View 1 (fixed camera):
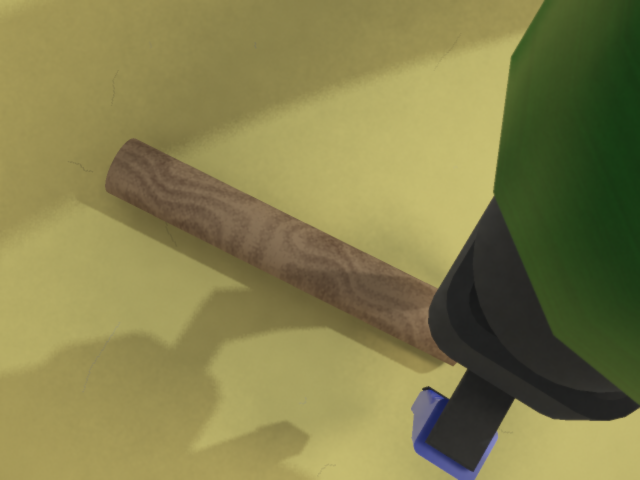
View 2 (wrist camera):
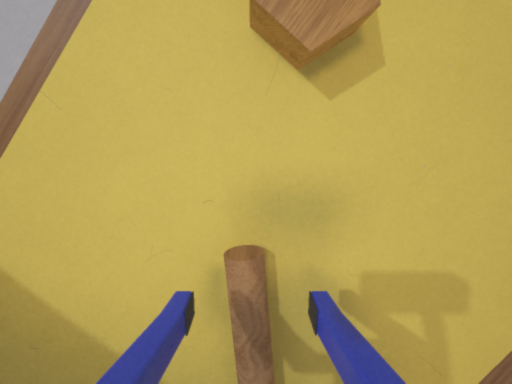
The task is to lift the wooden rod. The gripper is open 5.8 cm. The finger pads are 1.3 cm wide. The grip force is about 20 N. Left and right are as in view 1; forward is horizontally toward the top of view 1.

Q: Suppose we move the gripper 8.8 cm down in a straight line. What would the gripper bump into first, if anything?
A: The table
